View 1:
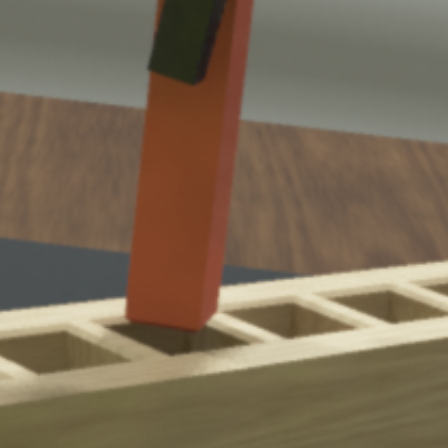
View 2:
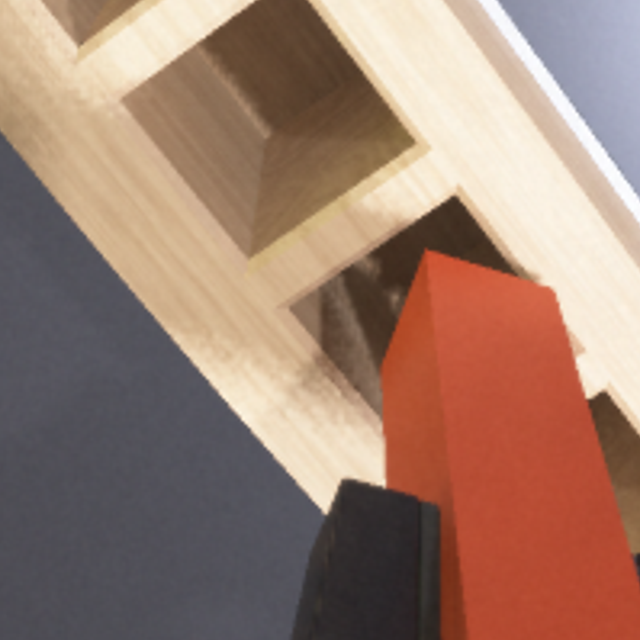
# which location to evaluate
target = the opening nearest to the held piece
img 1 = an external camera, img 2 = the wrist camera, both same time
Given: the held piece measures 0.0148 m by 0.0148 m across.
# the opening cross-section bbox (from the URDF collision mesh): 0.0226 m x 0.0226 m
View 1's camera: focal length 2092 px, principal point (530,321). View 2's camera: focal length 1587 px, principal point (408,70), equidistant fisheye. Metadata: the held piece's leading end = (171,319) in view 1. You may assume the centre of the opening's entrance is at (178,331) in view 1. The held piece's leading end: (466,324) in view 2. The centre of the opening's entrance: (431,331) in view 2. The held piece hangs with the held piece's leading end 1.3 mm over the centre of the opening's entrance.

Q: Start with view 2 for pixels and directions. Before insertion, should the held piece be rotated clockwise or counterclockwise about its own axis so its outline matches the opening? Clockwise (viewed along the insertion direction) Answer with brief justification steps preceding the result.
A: Across its tip, its midline runs from (410,308) to (521,341)
Matched to the opening, that would run from (432,281) to (500,367)
So it's rolled about 35° counterclockwise
Answer: clockwise
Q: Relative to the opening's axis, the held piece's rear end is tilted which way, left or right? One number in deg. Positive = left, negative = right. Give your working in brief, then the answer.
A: Tip at (466,324)
50 mm back along its center line: (506,581)
If it were straight, that would be at (512,580)
The difference has a component of 5.9 px left
At about 12.37 px/mm, that's 5.9 / 12.37 = 0.5 mm
Its rear end leans asin(0.5 / 50) = 1° that way, so its tip points right
Answer: 1
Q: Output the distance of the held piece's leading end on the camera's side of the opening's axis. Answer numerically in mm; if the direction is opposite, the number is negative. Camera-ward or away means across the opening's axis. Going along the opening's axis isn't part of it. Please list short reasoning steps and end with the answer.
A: View 2: tip at (466,324), opening at (431,331)
View 1: tip at (171,319), opening at (178,331)
Let g be the gap along the axis, d the offset away from view 2's camera, and s the offset to the right in view 2
s ≈ 4.0 mm
In view 2 it looks -0.2 mm out along the axis: 0.43 g + 0.9 d - 0.02 s = -0.2
In view 1 it looks 2.2 mm out along the axis: 0.96 g + 0.07 d + 0.27 s = 2.2
Solving: g = 1.2 mm, d = -0.7 mm
Answer: 0.7
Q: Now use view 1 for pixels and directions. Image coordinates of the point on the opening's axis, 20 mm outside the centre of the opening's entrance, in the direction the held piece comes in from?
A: (189,231)
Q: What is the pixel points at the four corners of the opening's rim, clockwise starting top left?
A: (95,321), (185,310), (260,341), (170,354)
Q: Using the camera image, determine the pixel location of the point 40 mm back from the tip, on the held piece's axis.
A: (193,119)
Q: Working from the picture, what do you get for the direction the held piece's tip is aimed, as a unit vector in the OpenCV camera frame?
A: [-0.15, 0.95, 0.26]
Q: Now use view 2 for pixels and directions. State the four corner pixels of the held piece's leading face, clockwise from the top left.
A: (430,256), (542,289), (501,390), (391,358)
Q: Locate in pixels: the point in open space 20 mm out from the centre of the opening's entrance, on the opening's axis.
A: (442,416)
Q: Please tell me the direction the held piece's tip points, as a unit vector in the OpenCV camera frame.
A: [-0.03, -0.27, 0.96]
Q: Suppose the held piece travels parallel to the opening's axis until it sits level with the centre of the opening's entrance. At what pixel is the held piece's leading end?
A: (465,320)
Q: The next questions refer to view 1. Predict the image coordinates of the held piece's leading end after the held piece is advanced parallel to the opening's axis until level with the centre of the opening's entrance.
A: (170,325)
